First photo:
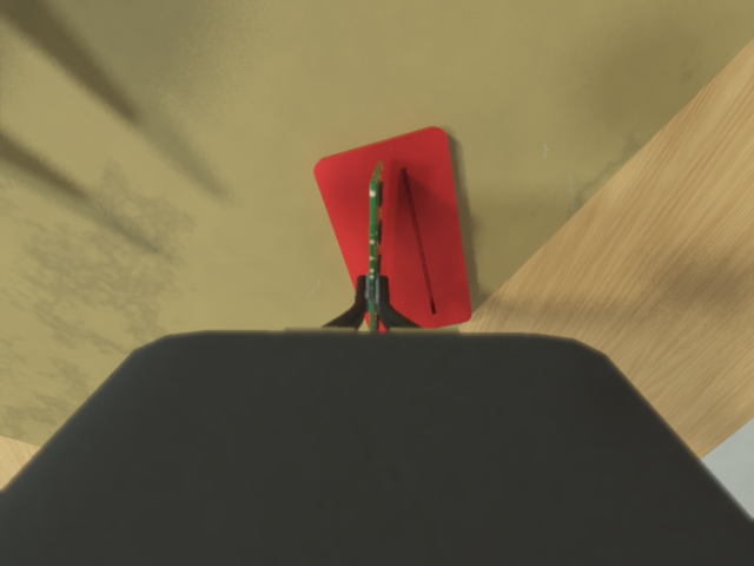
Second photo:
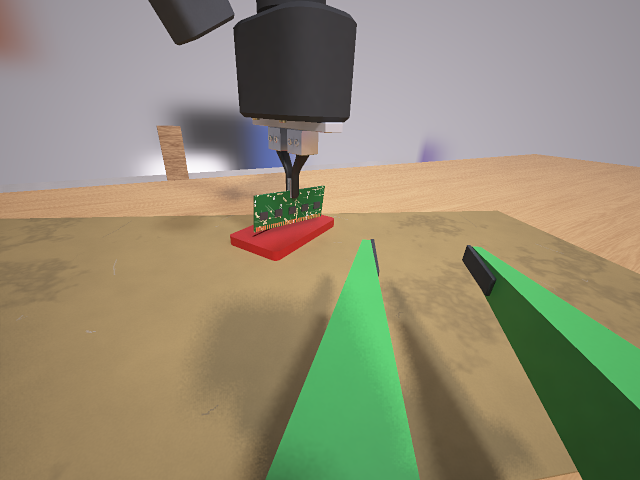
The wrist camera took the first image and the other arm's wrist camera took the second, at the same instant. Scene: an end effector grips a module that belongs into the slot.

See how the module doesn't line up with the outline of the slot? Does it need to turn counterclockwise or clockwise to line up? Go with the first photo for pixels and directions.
counterclockwise
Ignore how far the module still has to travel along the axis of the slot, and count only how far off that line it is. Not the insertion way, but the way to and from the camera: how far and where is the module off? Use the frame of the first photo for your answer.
6.3 mm too close to the camera
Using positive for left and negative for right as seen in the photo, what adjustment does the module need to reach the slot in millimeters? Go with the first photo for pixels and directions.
-18.0 mm
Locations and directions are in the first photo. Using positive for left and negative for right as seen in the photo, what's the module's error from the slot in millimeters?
+18.0 mm
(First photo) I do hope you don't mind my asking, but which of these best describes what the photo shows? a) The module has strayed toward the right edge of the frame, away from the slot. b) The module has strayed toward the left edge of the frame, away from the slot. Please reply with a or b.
b
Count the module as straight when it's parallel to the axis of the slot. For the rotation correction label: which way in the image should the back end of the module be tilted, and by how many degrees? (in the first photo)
Right, 5°
